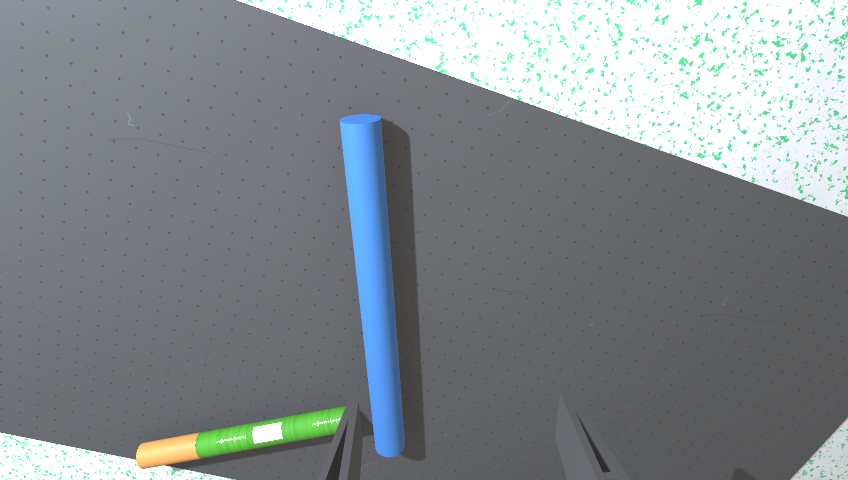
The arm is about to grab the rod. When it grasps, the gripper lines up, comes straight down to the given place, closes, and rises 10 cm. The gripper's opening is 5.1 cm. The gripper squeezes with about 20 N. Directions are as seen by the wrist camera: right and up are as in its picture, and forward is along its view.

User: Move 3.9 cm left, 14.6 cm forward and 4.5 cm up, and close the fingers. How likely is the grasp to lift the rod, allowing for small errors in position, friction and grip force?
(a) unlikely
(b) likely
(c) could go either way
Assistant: b

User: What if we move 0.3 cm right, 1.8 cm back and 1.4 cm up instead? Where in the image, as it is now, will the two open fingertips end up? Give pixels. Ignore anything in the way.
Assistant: [364, 386] and [590, 378]

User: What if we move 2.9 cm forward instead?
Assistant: [371, 389] and [533, 384]
